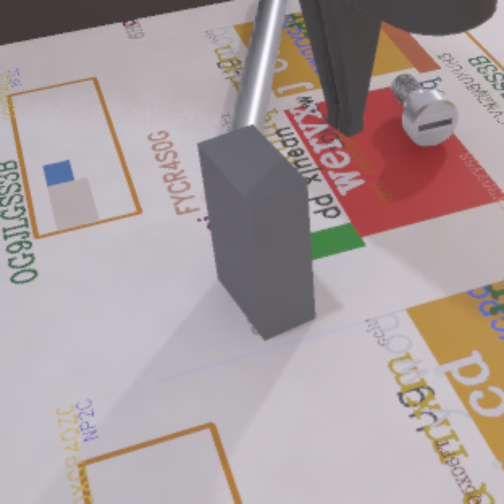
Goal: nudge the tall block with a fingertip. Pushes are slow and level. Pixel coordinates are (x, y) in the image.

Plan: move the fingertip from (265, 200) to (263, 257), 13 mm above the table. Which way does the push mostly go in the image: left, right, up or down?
down

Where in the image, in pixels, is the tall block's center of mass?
(258, 234)

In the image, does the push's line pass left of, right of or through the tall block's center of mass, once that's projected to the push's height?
Through it

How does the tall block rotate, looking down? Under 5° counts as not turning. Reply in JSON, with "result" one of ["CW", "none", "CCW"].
{"result": "none"}
